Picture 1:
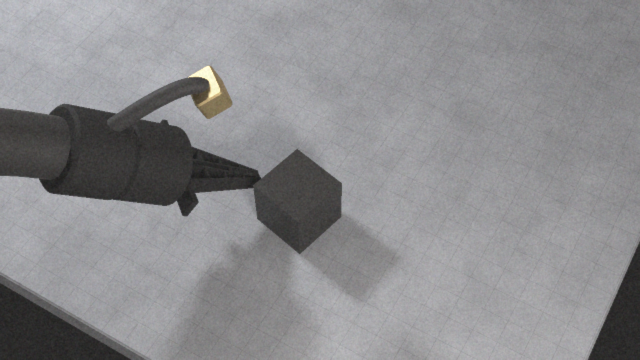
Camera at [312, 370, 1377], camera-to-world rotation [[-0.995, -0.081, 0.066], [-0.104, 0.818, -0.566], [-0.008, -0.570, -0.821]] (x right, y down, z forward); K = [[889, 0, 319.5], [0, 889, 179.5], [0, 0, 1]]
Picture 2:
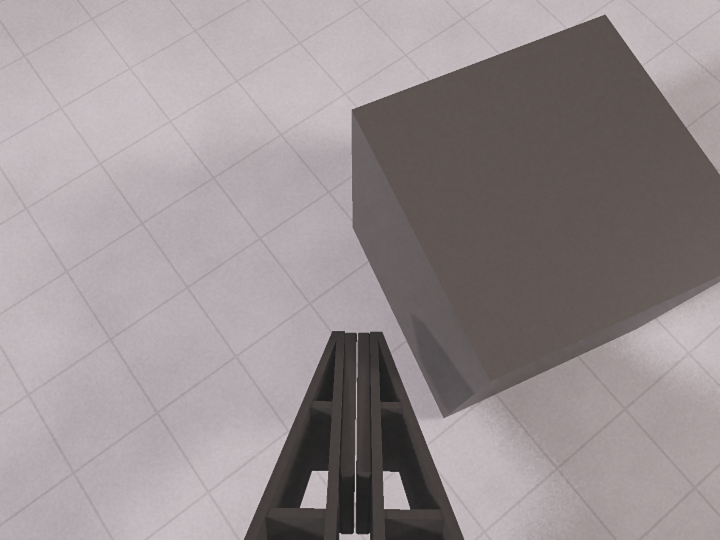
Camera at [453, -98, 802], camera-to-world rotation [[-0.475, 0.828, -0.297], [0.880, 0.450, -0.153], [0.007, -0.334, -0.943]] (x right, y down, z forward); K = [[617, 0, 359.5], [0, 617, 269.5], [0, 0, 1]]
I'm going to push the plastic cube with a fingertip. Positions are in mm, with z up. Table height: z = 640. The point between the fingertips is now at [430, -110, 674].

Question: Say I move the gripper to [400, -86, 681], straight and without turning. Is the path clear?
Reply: No
